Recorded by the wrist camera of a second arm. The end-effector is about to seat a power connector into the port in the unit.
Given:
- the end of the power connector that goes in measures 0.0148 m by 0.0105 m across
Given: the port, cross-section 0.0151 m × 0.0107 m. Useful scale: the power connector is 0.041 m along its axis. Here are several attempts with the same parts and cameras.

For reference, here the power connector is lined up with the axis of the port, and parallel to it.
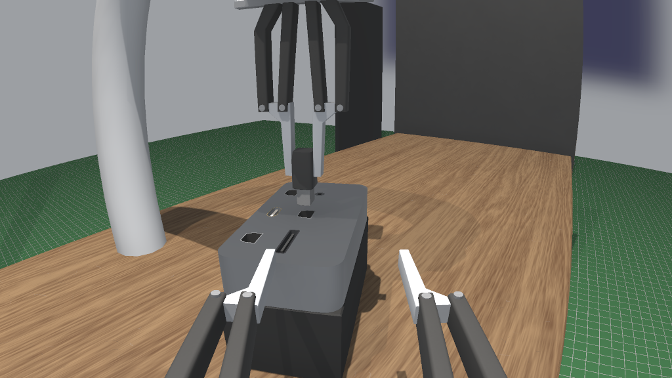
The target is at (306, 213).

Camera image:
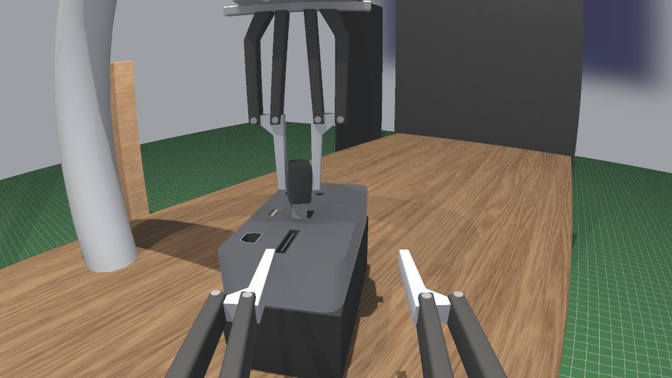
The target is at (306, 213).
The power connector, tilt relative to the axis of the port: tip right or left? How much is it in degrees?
4 degrees left
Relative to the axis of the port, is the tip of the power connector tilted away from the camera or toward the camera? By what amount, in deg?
5 degrees away
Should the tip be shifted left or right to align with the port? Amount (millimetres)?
6 mm right
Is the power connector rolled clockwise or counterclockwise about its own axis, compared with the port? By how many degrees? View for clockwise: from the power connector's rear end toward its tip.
25 degrees counterclockwise
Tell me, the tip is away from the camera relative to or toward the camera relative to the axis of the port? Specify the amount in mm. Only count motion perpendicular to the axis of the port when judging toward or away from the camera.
7 mm toward
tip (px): (298, 214)
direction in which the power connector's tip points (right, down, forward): [-0.07, 0.92, 0.38]

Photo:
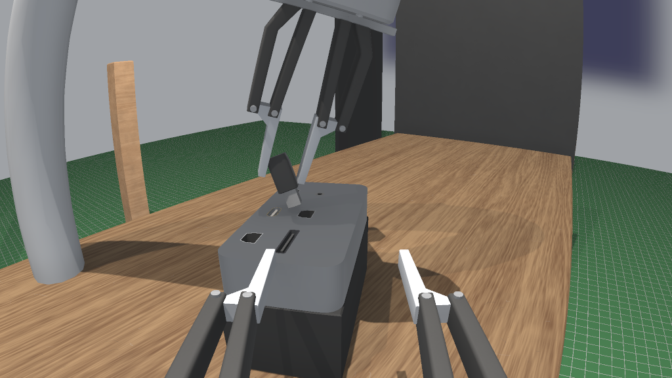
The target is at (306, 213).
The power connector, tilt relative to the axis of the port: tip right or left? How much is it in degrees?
19 degrees right
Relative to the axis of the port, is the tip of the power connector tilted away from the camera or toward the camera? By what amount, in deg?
9 degrees toward
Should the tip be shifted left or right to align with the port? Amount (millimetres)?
8 mm right
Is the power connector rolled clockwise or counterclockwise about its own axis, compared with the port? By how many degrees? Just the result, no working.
14 degrees counterclockwise
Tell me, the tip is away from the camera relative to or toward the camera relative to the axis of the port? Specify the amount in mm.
5 mm away
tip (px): (295, 204)
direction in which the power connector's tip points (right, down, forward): [0.34, 0.92, 0.17]

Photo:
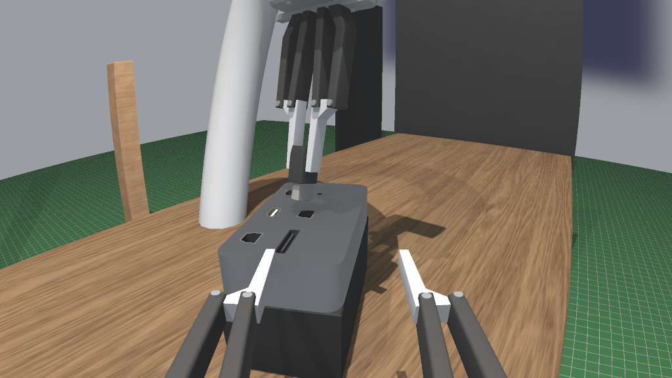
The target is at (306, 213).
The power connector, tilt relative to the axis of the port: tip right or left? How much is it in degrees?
7 degrees left
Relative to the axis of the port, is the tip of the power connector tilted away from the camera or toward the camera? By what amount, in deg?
11 degrees toward
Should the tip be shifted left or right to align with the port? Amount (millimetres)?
4 mm right
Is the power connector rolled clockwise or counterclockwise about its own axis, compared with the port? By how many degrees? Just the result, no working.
32 degrees clockwise
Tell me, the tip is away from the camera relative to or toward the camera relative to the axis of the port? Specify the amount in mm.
3 mm away
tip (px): (300, 199)
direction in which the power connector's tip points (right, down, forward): [-0.10, 0.99, 0.10]

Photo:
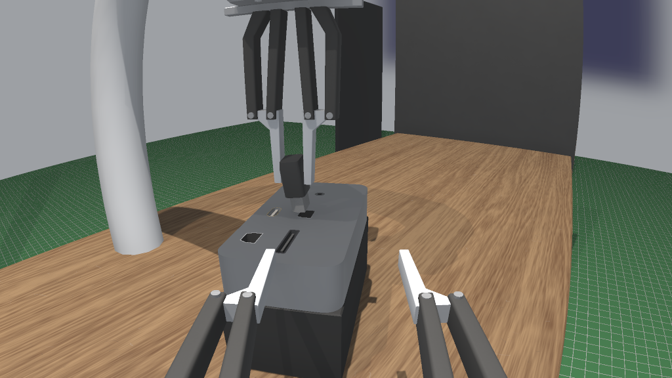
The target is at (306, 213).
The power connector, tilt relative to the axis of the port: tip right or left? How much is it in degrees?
8 degrees right
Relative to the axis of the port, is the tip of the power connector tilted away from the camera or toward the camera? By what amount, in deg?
5 degrees away
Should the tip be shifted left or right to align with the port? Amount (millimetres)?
4 mm right
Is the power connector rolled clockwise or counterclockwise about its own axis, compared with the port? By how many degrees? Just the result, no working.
1 degree clockwise
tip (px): (301, 208)
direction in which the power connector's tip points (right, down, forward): [0.14, 0.91, 0.39]

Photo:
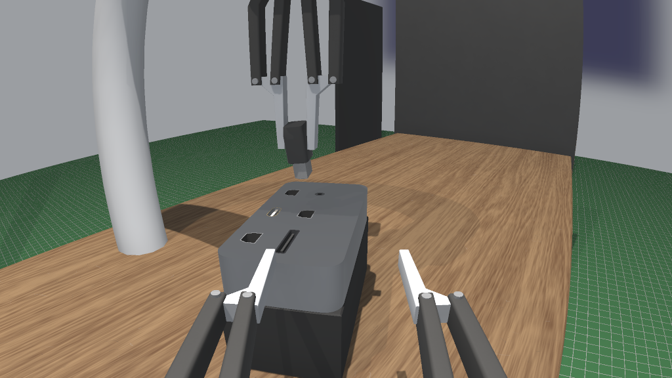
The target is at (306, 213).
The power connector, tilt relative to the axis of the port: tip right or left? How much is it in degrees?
8 degrees right
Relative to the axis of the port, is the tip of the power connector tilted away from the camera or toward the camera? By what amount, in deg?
6 degrees away
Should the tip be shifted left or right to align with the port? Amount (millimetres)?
1 mm right
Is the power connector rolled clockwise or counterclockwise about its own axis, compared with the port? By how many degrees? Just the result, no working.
1 degree clockwise
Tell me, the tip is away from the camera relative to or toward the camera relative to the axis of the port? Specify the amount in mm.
6 mm away
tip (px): (303, 175)
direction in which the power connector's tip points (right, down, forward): [0.13, 0.90, 0.41]

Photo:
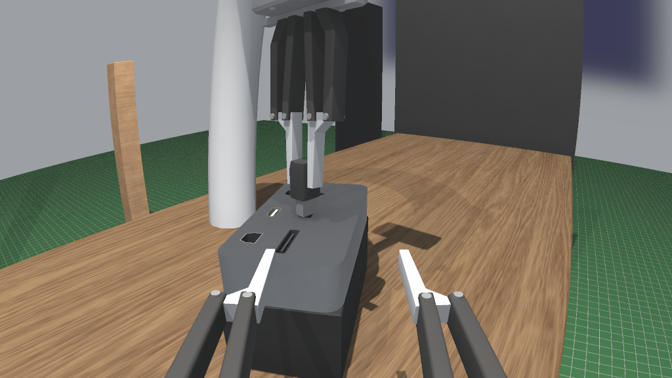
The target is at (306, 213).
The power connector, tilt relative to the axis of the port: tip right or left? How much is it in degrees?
0 degrees
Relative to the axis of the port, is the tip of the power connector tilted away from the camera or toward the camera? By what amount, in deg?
0 degrees
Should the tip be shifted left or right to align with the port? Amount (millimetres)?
0 mm
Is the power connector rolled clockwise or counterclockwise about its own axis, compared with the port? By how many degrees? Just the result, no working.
33 degrees clockwise
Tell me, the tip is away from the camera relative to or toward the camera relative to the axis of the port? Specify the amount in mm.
5 mm toward
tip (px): (305, 213)
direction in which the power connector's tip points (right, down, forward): [0.00, 0.95, 0.30]

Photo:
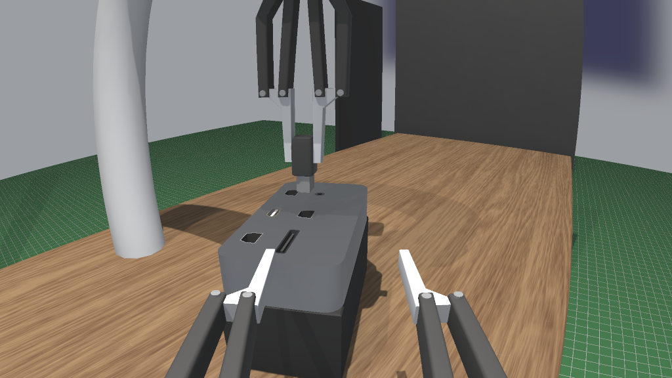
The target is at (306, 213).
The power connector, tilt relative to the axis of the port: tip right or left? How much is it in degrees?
0 degrees
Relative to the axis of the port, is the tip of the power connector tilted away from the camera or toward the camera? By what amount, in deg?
0 degrees
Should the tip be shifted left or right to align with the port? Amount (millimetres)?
0 mm
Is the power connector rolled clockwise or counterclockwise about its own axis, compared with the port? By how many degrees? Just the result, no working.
0 degrees
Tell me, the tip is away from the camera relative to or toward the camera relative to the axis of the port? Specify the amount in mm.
0 mm
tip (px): (305, 189)
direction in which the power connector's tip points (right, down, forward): [0.00, 0.95, 0.30]
